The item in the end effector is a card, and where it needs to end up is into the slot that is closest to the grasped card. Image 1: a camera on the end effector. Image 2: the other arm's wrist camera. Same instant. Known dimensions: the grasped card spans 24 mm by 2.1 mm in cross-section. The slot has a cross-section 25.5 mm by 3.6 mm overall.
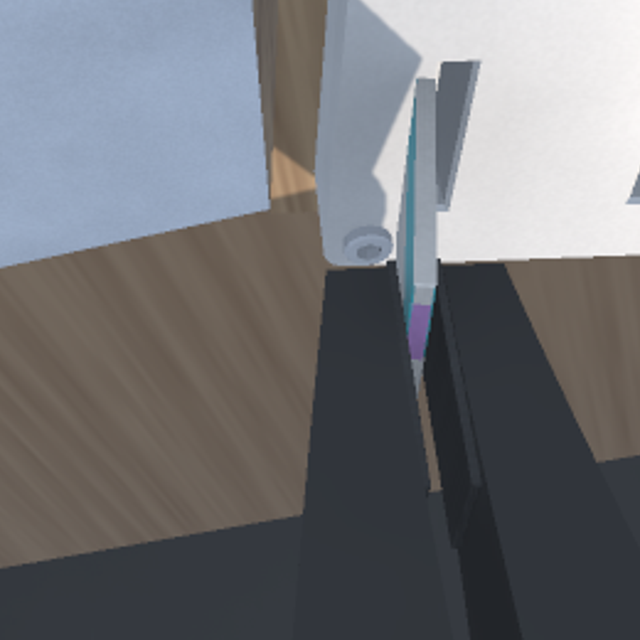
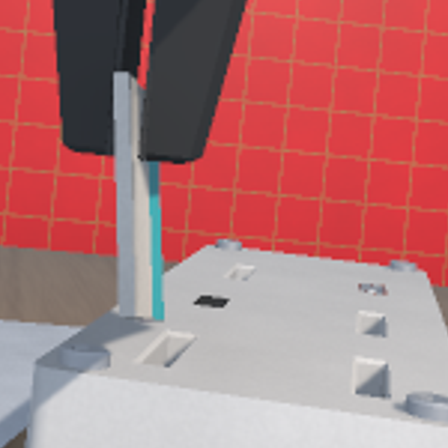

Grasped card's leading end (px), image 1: (415, 160)
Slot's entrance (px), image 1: (443, 141)
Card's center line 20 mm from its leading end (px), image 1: (413, 283)
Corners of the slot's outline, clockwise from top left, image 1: (442, 65), (474, 64), (444, 208), (416, 209)
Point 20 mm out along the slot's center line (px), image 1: (471, 280)
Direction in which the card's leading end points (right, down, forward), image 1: [0.13, -0.68, 0.72]
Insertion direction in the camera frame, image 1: [-0.03, -0.79, 0.61]
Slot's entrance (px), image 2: (167, 347)
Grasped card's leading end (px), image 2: (143, 319)
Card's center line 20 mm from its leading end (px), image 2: (138, 173)
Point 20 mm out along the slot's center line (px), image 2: (183, 199)
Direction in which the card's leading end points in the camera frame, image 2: [0.02, 0.98, -0.22]
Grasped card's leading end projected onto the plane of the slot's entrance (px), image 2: (140, 342)
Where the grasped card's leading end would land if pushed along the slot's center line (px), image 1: (411, 140)
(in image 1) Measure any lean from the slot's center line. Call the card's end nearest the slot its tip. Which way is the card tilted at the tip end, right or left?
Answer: Right
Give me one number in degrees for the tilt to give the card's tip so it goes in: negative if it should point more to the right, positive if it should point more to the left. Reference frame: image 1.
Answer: +7°
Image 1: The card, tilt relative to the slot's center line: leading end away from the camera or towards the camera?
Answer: Away
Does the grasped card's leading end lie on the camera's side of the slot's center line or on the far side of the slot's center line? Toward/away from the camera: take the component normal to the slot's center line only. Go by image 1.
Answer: Camera's side
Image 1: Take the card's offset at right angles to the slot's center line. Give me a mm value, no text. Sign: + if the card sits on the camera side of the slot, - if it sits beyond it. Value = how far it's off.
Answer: 1
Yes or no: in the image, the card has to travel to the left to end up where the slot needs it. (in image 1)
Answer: No
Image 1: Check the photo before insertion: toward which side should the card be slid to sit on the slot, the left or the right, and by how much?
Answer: The right, 4 mm
